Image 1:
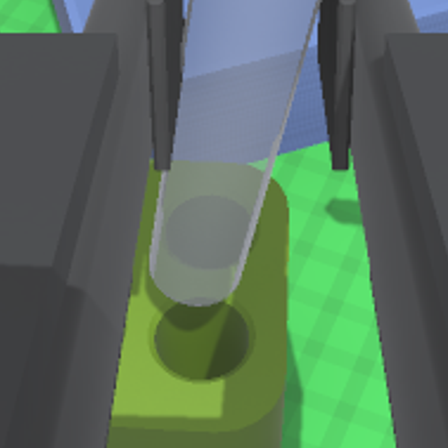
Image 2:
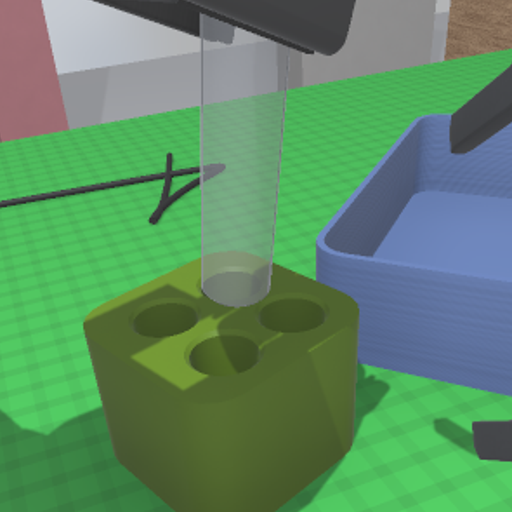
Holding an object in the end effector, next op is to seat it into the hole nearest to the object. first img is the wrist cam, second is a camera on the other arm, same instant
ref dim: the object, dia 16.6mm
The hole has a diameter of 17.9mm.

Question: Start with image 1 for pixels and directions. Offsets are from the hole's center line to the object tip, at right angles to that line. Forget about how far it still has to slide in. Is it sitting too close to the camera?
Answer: No
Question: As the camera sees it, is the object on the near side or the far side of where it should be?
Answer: the far side
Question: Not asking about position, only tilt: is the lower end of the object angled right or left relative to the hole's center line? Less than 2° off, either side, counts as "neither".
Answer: left
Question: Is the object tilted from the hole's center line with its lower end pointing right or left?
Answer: left
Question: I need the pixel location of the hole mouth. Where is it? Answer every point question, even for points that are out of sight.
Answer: [201, 335]
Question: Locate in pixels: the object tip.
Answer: [194, 268]
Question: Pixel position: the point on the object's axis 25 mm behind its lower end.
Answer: [211, 192]
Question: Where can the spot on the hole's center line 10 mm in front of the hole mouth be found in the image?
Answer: [199, 311]
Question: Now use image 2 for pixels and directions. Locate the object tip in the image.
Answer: [235, 288]
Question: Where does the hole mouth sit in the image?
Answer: [224, 351]
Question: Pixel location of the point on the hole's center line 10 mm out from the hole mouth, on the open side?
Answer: [220, 317]
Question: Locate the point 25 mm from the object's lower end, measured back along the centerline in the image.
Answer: [239, 193]
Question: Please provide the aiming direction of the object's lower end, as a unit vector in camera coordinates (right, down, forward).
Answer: [-0.03, 0.74, 0.67]
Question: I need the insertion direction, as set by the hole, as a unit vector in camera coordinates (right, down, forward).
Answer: [0.08, 0.81, 0.58]
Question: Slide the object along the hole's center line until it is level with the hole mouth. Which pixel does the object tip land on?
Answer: [239, 339]
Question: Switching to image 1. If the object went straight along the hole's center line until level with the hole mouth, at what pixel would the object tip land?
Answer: [198, 306]
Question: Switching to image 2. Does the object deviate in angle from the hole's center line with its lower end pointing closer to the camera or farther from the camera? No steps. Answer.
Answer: farther
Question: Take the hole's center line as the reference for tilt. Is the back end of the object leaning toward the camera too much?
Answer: Yes
